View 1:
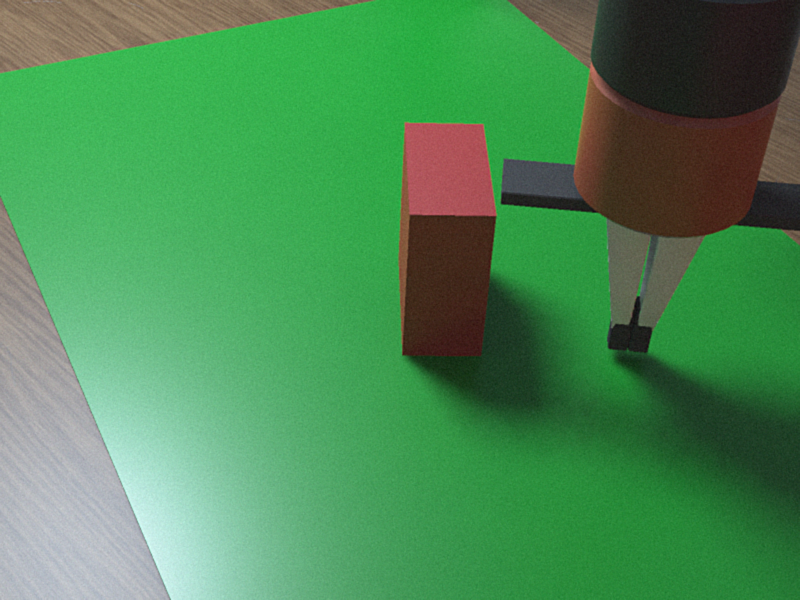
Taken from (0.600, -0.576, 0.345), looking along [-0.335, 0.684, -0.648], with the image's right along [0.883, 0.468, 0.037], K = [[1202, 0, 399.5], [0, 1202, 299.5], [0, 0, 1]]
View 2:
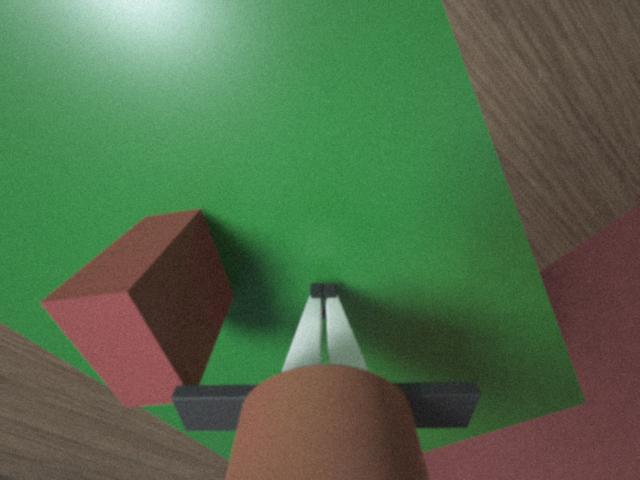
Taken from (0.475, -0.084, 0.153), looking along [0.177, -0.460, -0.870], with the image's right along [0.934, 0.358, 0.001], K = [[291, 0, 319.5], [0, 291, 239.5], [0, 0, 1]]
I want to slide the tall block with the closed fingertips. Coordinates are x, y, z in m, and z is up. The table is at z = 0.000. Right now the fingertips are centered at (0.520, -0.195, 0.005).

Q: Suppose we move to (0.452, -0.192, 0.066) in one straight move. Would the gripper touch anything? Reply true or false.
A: true

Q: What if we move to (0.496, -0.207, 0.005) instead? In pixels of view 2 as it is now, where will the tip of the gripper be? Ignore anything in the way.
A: (281, 290)

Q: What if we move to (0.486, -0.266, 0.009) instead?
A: (244, 351)
